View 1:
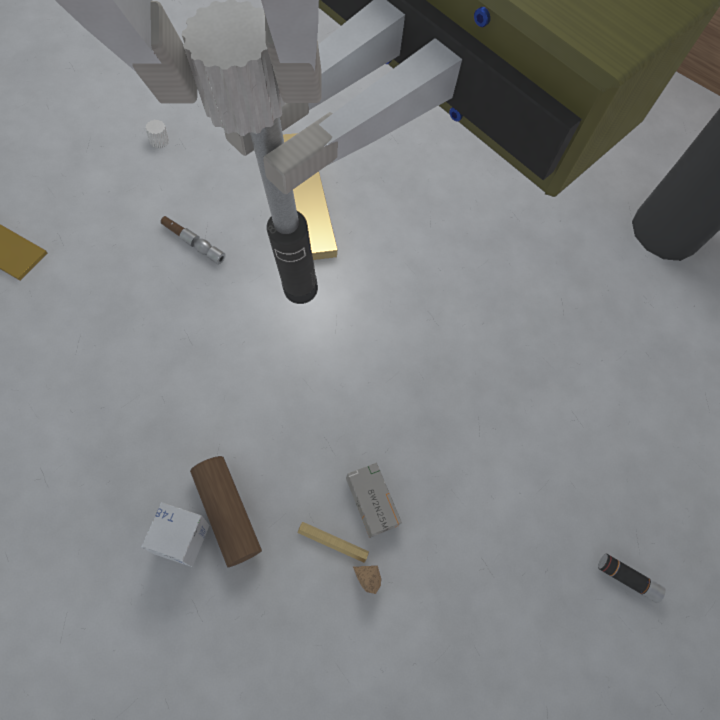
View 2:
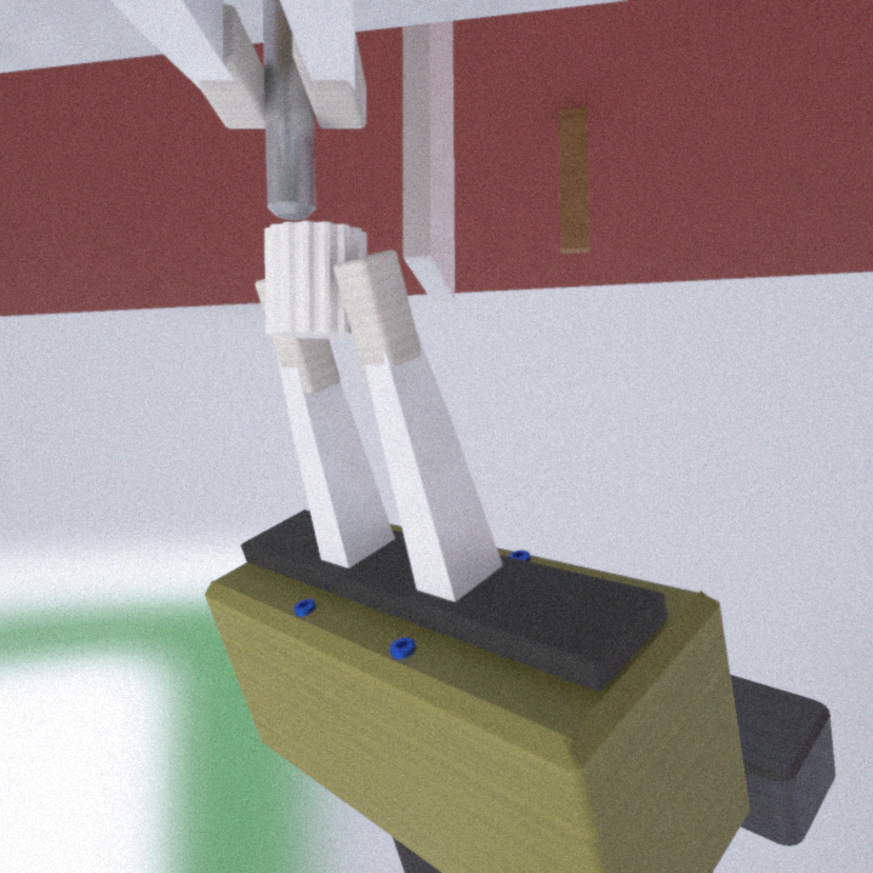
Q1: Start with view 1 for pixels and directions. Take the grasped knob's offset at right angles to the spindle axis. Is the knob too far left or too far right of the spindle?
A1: left
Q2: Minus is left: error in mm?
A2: -3.5 mm
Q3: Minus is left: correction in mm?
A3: 3.5 mm
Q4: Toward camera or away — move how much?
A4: 5.9 mm away from the camera.
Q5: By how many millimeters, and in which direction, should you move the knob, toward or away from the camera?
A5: 5.9 mm away from the camera
